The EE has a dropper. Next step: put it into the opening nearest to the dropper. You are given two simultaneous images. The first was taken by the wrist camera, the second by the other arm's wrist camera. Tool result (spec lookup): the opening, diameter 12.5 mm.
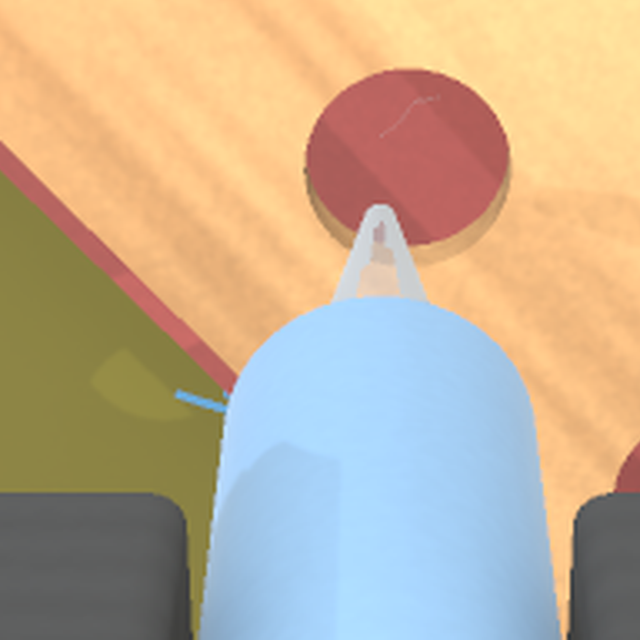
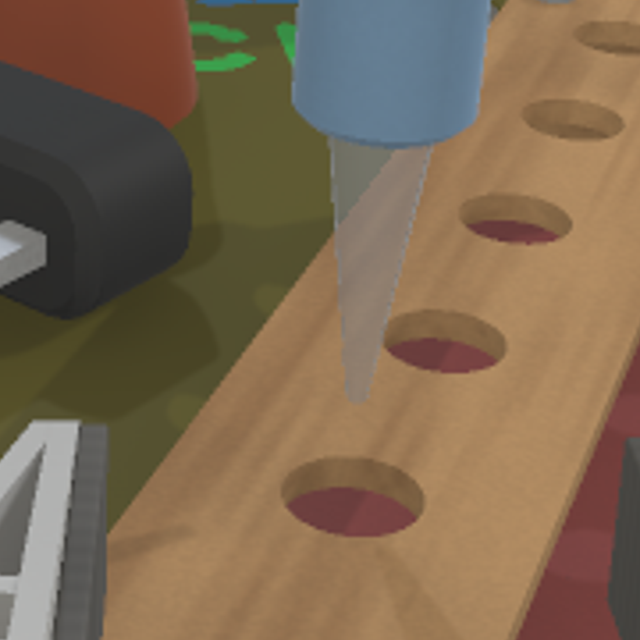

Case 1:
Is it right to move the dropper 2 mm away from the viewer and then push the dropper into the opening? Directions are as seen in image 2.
Not yet. That move goes the wrong way. Shift the dropper 2 mm toward the viewer. Then slide it straight in.
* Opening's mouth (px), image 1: (407, 170)
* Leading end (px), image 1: (380, 218)
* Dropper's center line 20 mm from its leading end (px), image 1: (380, 374)
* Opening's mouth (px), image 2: (353, 495)
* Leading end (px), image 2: (356, 398)
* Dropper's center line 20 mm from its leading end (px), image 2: (376, 185)
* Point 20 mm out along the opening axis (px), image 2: (372, 292)
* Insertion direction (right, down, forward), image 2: [-0.04, 0.87, 0.49]
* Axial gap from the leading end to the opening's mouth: 9 mm
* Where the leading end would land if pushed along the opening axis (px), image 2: (348, 484)
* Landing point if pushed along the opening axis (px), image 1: (380, 162)

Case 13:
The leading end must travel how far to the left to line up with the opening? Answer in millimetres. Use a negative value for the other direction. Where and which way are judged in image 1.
-2
